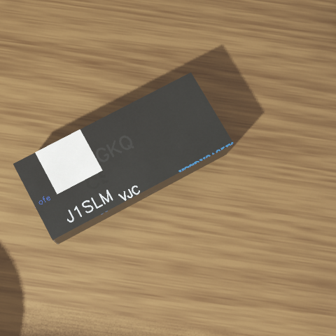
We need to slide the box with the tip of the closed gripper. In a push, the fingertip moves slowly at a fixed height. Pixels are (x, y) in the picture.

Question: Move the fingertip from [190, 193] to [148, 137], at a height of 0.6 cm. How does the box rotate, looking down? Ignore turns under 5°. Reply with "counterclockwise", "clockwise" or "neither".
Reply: counterclockwise
